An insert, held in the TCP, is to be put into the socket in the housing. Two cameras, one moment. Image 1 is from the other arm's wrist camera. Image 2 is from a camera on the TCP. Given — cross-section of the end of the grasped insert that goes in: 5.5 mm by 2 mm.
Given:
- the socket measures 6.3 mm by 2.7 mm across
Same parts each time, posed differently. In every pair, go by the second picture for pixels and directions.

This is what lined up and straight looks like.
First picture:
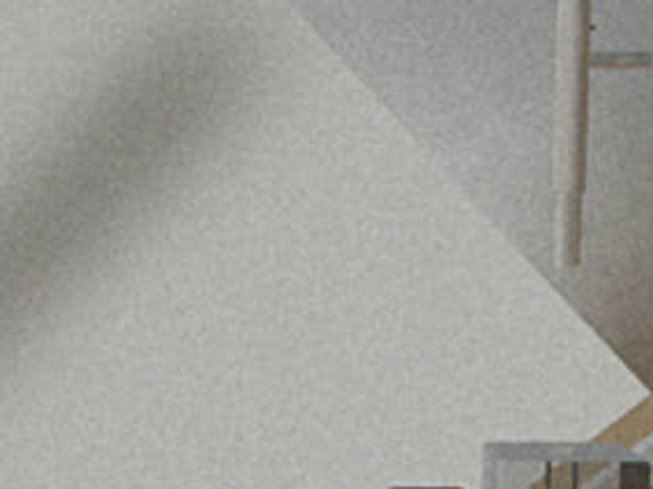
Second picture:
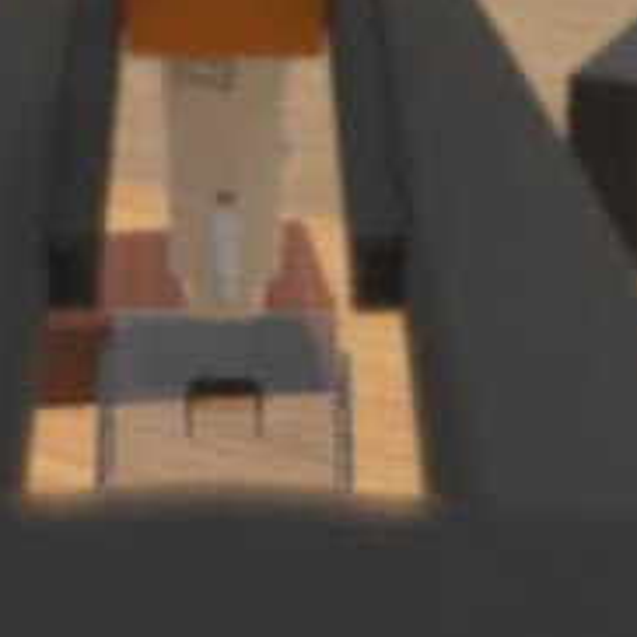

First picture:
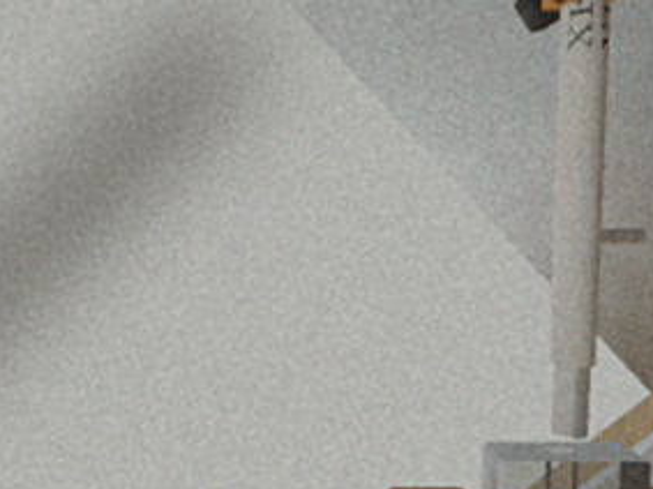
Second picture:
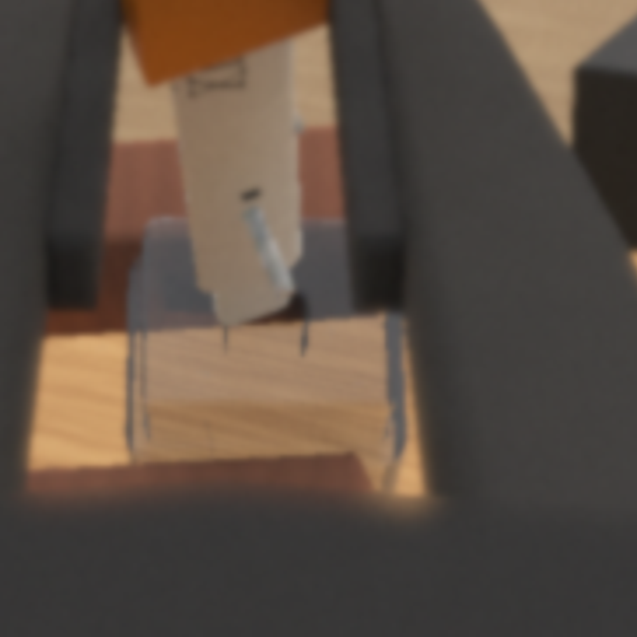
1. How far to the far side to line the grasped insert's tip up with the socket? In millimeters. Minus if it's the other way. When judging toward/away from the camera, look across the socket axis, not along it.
+0.5

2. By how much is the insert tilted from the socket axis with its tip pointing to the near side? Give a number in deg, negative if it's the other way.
0

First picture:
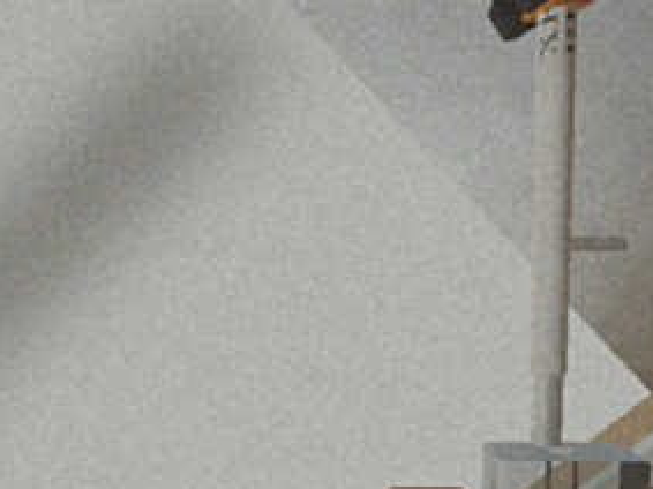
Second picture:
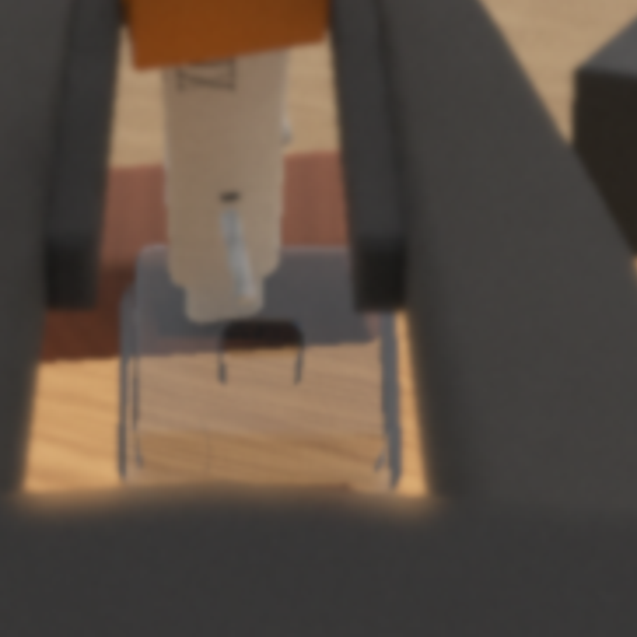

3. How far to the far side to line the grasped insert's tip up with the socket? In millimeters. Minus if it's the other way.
-2.0

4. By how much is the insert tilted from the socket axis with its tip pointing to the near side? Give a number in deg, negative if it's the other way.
0

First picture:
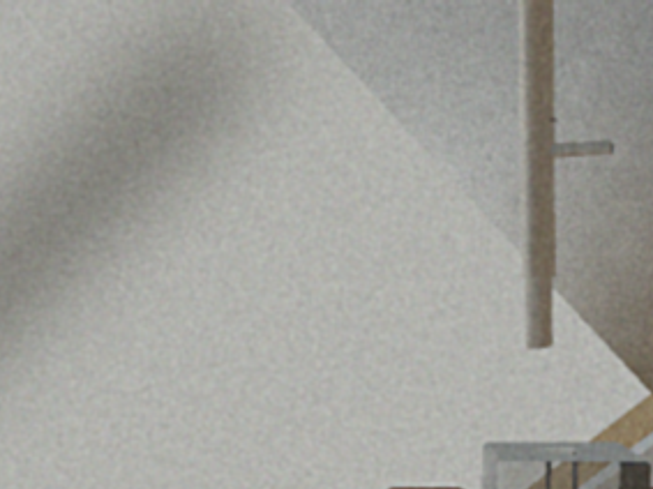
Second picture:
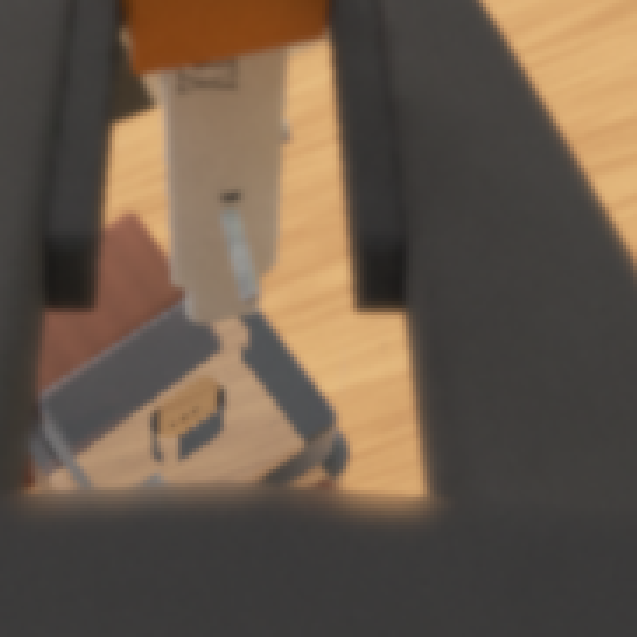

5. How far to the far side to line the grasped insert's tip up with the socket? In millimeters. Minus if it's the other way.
-4.3

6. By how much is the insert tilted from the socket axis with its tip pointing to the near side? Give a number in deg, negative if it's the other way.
+2

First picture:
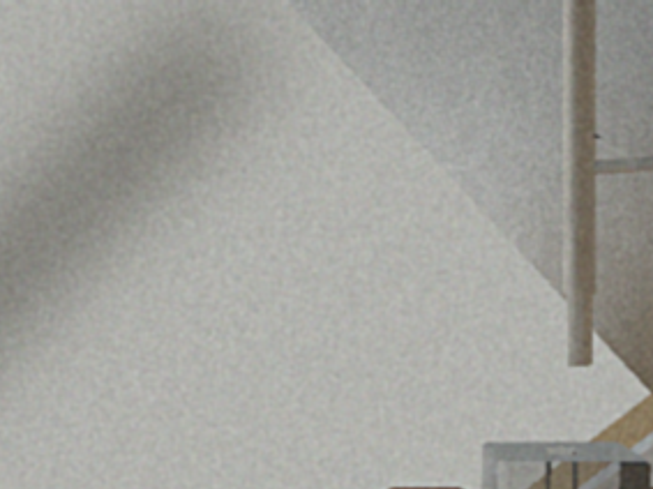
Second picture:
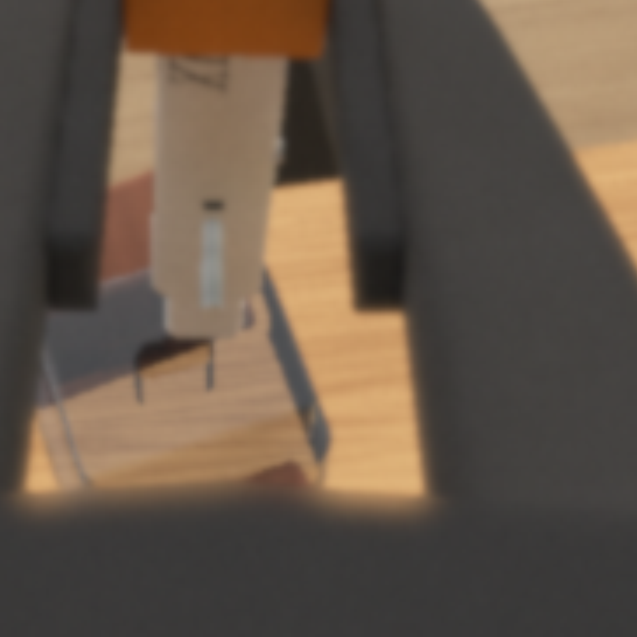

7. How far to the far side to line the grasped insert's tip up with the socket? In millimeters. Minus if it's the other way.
+1.2

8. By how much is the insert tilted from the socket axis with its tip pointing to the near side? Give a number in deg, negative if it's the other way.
+2

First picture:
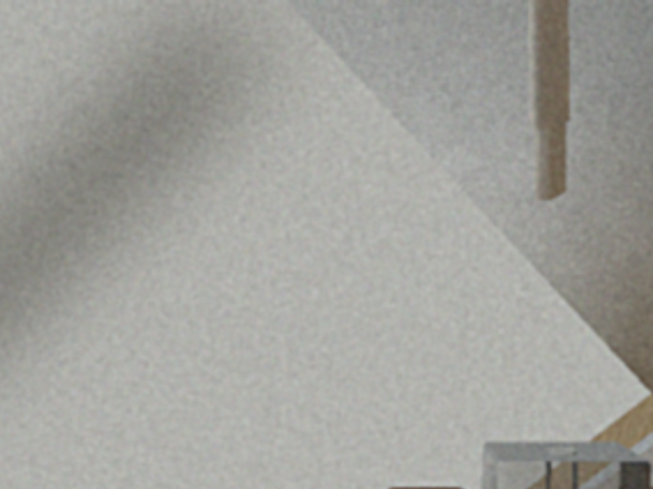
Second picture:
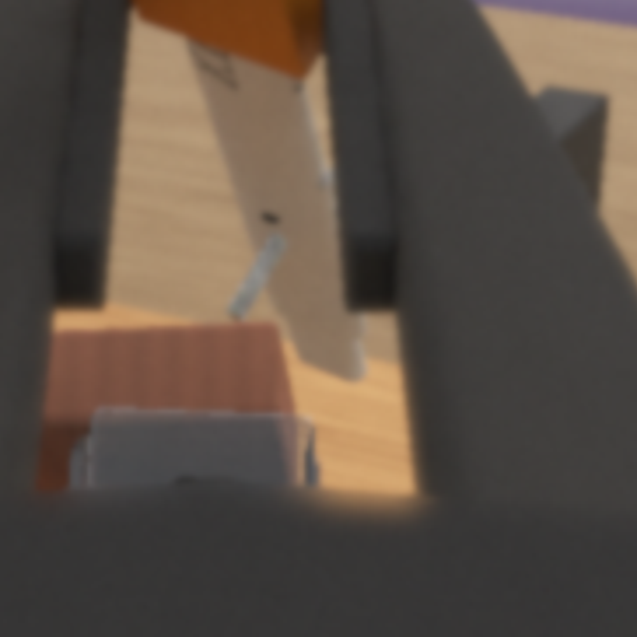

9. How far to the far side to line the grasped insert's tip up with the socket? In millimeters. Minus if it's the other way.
-2.6

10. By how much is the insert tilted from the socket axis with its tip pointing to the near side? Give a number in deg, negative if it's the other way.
0
